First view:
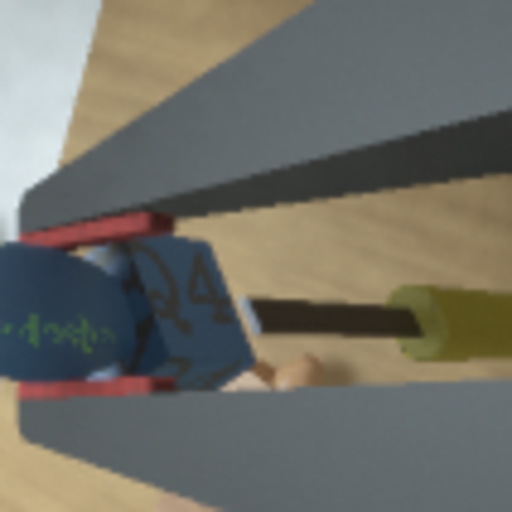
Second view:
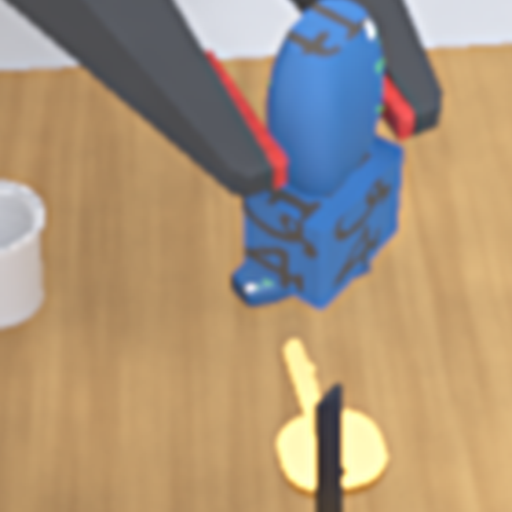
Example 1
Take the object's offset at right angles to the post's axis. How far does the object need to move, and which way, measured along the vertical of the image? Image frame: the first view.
1.6 mm toward the top
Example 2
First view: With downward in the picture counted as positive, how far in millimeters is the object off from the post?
+1.6 mm
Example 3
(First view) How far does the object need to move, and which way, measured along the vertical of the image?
1.6 mm toward the top
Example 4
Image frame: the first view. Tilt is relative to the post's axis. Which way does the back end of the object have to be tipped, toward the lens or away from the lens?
Toward the lens
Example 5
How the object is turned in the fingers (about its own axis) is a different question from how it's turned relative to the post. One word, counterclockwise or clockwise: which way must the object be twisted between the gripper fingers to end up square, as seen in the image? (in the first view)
clockwise
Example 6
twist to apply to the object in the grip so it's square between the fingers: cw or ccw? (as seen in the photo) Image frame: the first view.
cw
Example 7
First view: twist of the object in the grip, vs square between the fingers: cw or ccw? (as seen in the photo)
ccw
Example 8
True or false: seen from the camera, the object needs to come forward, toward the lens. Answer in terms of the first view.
False
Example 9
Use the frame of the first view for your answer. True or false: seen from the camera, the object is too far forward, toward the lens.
True
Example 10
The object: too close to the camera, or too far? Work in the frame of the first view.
Too close
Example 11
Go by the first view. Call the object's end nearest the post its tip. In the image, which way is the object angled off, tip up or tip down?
Tip down
